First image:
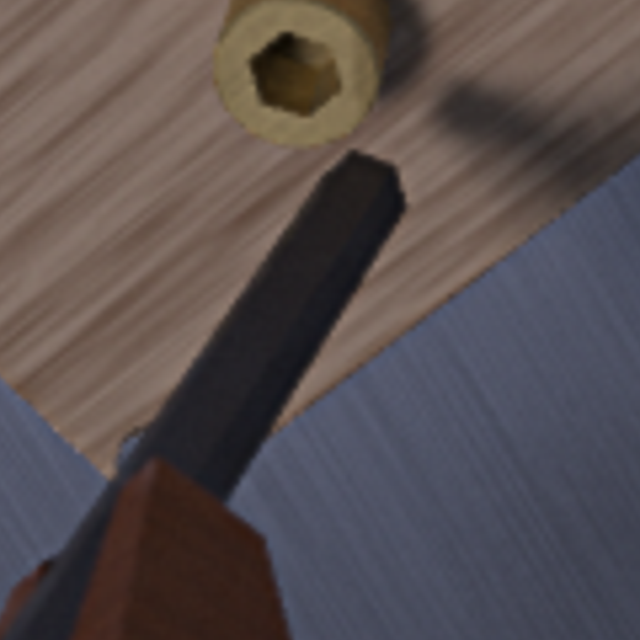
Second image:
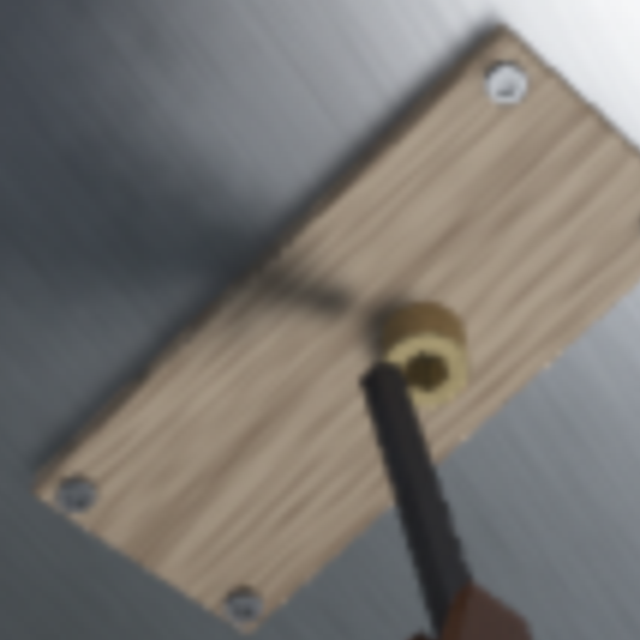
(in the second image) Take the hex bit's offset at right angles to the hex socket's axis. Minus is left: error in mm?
-7 mm
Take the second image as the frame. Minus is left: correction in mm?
7 mm
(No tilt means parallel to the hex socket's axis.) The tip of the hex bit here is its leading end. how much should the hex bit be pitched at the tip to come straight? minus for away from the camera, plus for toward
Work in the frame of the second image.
-4°
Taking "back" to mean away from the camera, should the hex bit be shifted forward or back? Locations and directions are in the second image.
back
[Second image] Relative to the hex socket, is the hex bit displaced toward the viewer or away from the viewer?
Toward the viewer
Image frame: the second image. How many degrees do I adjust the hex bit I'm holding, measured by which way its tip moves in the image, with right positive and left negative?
11°
